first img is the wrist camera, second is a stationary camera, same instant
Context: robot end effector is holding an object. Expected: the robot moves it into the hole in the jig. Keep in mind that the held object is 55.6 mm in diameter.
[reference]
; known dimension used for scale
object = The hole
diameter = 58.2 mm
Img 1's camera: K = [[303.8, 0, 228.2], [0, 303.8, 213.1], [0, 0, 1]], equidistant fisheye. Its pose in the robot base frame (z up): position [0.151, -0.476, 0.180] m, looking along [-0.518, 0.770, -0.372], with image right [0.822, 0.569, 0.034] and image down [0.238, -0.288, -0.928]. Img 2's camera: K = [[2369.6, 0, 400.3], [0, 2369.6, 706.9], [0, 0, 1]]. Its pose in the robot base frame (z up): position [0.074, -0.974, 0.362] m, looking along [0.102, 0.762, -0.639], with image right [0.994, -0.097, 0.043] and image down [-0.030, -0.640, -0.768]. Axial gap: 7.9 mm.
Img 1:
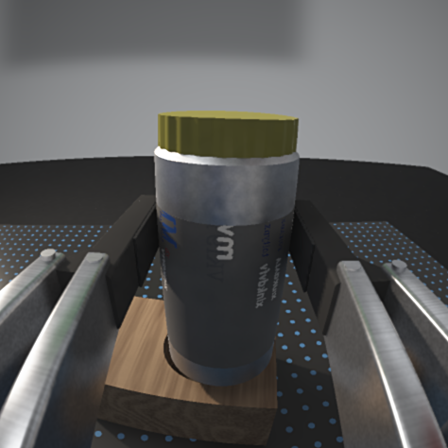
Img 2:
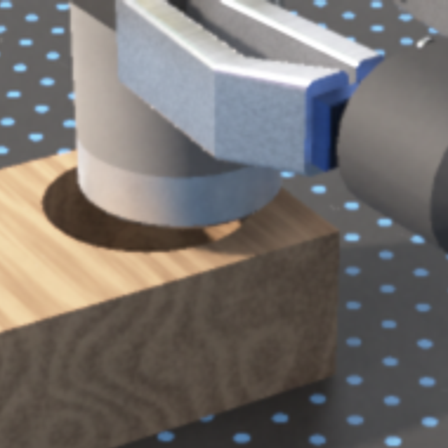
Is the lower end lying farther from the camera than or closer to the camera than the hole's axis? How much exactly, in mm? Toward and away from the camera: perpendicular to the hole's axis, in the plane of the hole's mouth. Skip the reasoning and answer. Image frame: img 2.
closer, 4.9 mm

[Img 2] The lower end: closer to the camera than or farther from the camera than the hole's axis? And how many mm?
closer, 4.9 mm
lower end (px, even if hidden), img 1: (221, 348)
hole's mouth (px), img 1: (212, 345)
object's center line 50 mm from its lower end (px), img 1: (223, 272)
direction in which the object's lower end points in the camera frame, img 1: [-0.03, 0.93, 0.37]
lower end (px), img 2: (180, 183)
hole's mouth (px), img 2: (147, 201)
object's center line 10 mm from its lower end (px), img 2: (180, 150)
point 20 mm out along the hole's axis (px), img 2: (145, 135)
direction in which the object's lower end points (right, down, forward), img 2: [-0.04, 0.77, 0.64]
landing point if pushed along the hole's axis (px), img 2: (181, 209)
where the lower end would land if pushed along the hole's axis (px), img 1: (220, 357)
